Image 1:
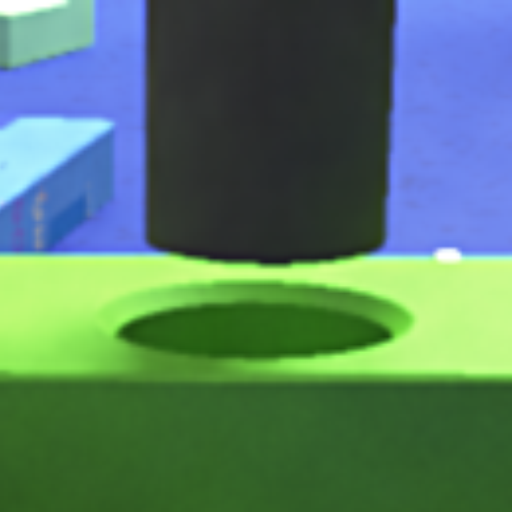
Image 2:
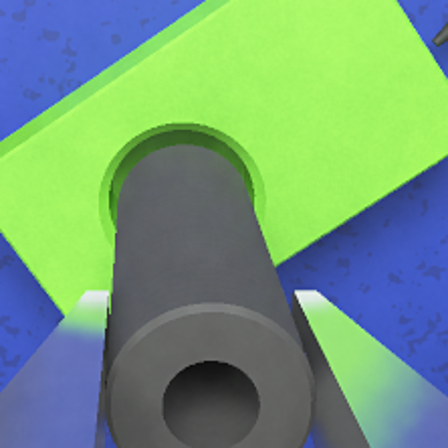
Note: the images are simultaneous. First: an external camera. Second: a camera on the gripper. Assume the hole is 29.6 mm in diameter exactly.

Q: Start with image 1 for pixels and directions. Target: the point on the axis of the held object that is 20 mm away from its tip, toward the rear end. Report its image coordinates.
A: [270, 38]
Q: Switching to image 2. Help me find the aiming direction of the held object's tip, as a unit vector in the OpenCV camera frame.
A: [0.00, -0.18, 0.98]
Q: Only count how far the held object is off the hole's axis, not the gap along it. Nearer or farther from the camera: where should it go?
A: farther
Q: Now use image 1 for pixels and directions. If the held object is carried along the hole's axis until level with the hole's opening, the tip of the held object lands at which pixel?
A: [263, 313]
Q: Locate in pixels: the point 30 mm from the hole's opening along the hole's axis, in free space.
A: [260, 18]
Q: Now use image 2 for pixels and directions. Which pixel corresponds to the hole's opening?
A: [182, 204]
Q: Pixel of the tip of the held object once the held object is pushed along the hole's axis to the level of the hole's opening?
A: [181, 195]
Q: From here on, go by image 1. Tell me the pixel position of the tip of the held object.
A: [265, 238]
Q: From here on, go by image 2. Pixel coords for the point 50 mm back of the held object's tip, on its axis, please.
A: [201, 334]
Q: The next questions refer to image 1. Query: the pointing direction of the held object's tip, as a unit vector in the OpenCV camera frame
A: [0.00, 0.89, 0.46]
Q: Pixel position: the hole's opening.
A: [254, 317]
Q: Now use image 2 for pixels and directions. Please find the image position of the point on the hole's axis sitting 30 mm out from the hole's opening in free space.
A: [190, 265]
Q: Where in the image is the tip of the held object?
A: [183, 209]
